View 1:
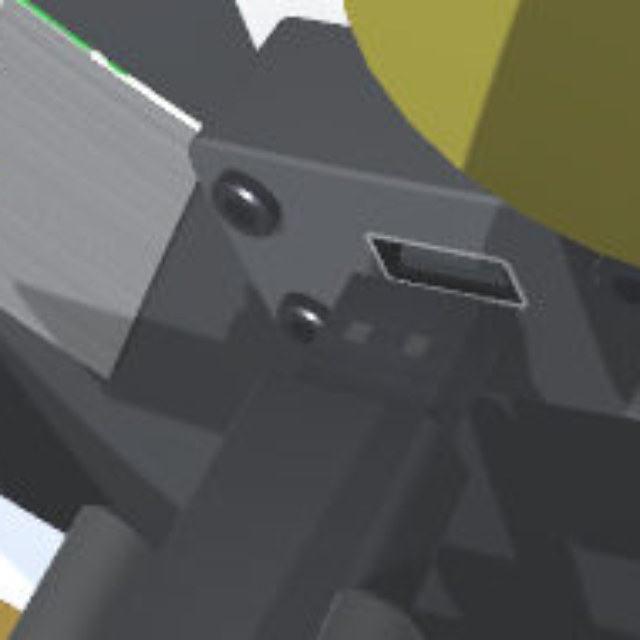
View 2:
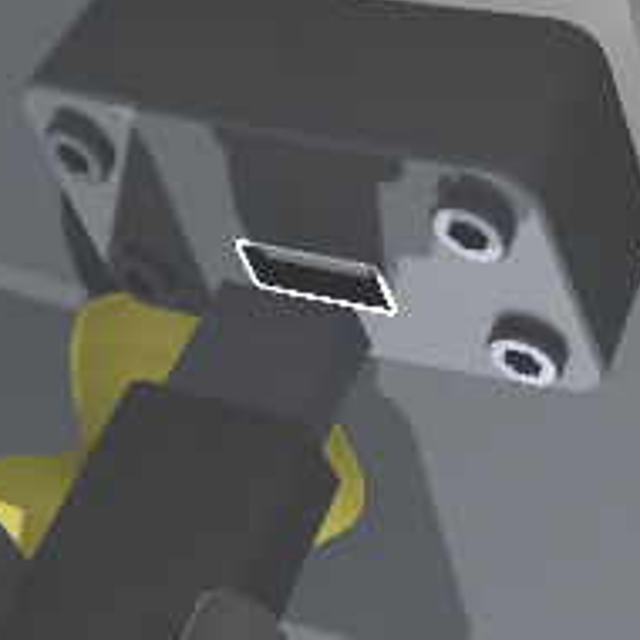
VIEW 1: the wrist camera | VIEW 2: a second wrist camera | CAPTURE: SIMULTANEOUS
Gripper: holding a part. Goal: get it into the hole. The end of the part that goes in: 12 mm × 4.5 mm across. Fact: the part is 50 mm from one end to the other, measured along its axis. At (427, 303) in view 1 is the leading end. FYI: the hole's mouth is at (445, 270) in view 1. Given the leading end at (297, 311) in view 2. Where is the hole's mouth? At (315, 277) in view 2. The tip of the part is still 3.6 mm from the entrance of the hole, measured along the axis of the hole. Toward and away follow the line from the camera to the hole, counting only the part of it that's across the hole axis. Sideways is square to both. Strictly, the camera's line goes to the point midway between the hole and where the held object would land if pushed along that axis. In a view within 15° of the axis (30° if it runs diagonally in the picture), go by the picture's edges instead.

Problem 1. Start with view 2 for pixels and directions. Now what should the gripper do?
It's lined up and straight, so guide it straight in.
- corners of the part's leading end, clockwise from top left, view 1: (352, 269), (485, 297), (505, 337), (373, 309)
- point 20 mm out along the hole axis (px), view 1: (342, 468)
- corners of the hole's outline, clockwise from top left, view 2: (239, 242), (373, 269), (392, 310), (260, 284)
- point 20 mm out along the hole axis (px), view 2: (212, 475)
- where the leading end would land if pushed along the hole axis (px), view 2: (314, 277)
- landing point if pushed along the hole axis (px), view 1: (445, 270)
